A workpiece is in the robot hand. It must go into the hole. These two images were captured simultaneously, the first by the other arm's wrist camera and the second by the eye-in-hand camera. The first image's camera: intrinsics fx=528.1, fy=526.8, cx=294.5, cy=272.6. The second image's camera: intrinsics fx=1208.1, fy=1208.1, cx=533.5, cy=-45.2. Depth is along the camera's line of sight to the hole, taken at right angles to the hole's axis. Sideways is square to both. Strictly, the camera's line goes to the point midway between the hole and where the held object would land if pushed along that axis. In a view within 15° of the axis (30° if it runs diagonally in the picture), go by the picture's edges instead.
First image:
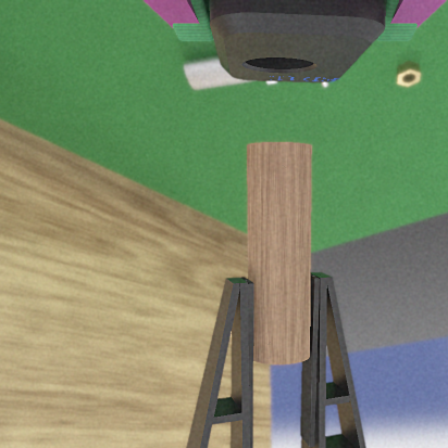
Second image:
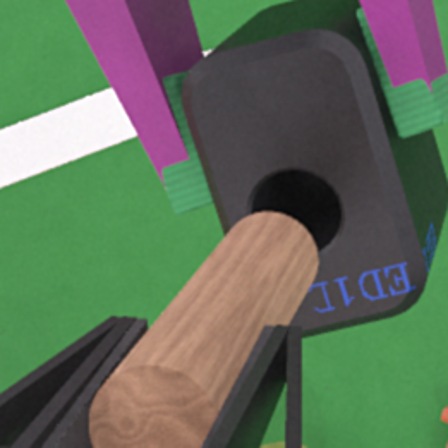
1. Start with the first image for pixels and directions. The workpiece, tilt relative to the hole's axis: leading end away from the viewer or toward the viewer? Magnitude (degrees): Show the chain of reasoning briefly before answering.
If it were straight, the workpiece would be seen about 87° from end-on
It's seen about 84° from end-on
Its rear end leans 87 - 84 = 3° toward the viewer, so its leading end points away from the viewer
Answer: away, 3°
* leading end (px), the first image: x=279, y=145
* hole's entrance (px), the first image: x=279, y=65
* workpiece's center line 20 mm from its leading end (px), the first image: x=279, y=246
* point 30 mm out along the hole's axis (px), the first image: x=278, y=221
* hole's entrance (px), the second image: x=295, y=215
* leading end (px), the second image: x=269, y=258
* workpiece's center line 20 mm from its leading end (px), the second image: x=224, y=324
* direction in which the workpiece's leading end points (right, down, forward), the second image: [0.04, -0.13, 0.99]
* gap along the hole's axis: 14.9 mm
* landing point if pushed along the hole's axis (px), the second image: x=296, y=215
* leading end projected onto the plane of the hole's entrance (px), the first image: x=280, y=65

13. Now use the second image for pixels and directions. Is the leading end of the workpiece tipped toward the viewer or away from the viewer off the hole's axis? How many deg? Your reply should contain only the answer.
away, 2°

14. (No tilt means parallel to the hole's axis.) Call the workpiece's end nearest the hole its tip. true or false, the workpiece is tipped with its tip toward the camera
false
